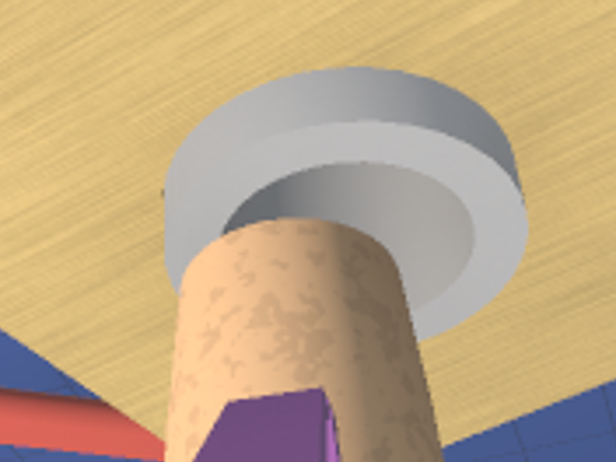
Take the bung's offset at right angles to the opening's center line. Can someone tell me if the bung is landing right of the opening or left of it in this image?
It's landing left of it.

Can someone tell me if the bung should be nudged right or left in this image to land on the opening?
It should be nudged right.

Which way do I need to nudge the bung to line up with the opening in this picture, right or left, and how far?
Right, 6 mm

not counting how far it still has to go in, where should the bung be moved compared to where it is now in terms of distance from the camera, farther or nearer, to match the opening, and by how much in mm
nearer, 3 mm

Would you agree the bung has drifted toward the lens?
No

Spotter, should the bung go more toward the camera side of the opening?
Yes
